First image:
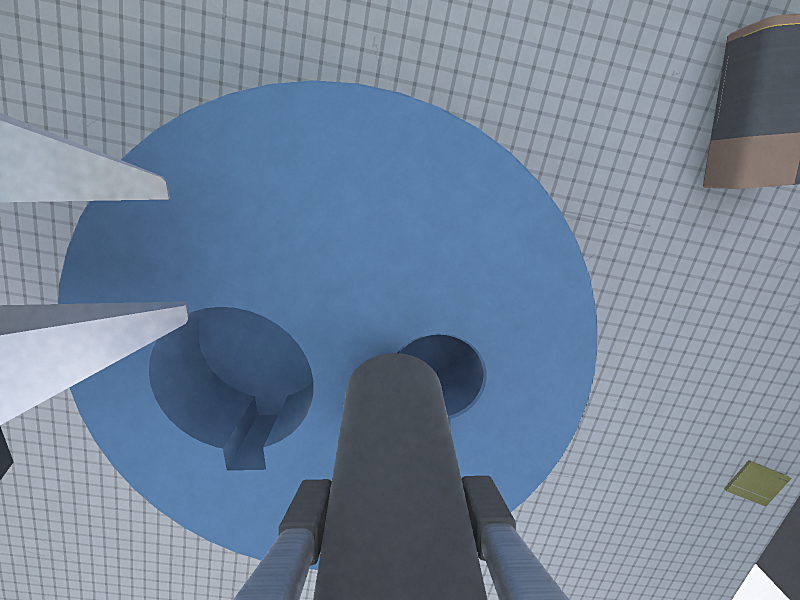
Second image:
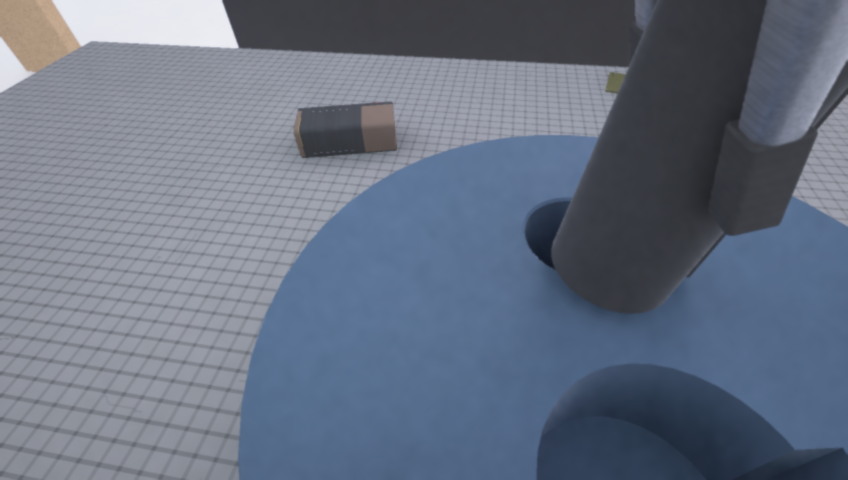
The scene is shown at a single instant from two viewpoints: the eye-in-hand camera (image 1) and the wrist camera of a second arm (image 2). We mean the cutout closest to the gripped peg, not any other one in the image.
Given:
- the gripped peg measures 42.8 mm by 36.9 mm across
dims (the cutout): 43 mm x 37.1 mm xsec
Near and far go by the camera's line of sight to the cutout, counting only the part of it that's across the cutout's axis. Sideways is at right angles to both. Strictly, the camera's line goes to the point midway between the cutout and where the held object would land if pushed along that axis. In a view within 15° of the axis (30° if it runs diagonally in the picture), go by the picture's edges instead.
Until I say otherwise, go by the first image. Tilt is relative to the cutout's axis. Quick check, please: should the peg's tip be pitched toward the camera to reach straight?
No
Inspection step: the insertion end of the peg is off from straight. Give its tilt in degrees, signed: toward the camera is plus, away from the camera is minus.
5.6°
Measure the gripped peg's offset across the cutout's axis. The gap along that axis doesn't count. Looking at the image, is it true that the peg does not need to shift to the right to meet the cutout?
No
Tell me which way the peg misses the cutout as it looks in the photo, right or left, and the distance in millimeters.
Left, 17.4 millimeters
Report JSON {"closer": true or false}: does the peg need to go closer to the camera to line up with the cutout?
{"closer": true}
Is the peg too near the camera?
No
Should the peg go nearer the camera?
Yes
